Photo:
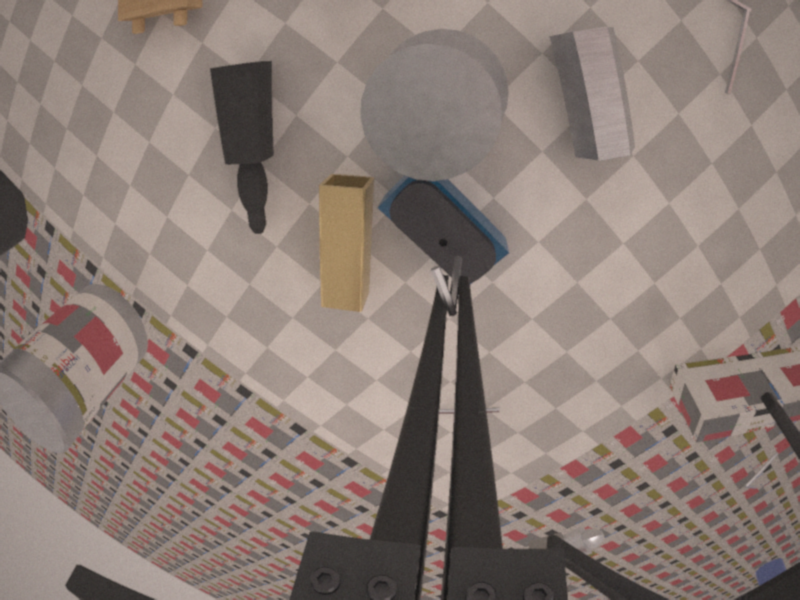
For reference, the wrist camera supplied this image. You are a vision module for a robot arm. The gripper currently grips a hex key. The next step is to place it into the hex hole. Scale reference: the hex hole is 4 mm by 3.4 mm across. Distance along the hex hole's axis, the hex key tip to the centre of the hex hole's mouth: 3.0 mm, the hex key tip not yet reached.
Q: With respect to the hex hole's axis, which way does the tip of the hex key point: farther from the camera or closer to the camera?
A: Farther
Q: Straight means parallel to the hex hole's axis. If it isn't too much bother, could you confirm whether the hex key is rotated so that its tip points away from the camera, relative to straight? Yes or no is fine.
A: Yes
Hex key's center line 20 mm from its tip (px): (455, 279)
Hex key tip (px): (458, 258)
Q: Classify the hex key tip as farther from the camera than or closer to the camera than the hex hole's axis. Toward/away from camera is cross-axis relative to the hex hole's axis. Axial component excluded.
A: Farther
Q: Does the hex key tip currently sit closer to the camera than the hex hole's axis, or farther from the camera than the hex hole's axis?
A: Farther
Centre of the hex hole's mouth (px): (443, 242)
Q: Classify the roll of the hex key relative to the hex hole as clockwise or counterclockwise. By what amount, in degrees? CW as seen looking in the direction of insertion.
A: Hard to tell from this view: probably between 38.0° clockwise and 4.0° clockwise. A closer look or another angle would help.
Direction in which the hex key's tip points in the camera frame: [0.17, -0.46, 0.87]
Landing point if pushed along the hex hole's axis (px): (458, 255)
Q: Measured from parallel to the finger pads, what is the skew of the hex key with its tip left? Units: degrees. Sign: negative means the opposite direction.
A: -2.3
